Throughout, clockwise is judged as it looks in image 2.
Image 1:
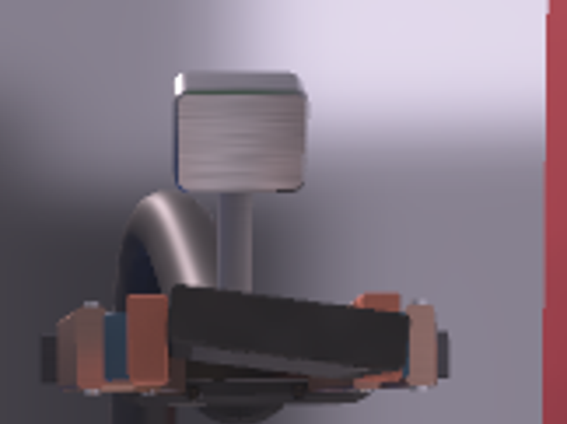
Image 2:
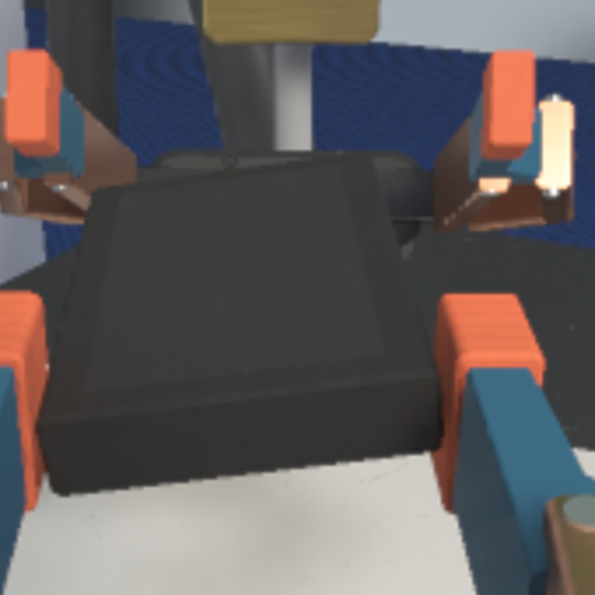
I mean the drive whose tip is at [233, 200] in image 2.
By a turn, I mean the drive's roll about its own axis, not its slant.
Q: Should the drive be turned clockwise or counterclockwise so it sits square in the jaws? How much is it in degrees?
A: 7.8 degrees clockwise

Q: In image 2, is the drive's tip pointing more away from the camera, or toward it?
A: Away
